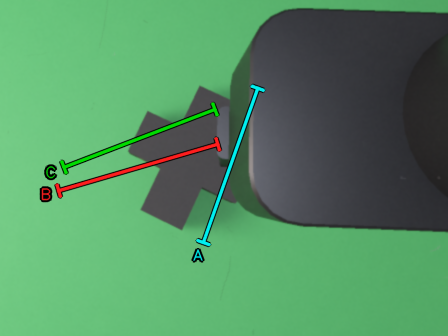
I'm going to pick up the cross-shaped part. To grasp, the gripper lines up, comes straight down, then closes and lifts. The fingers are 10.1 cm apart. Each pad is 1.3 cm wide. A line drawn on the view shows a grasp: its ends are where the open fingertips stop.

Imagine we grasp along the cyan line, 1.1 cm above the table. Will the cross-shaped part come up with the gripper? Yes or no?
Yes
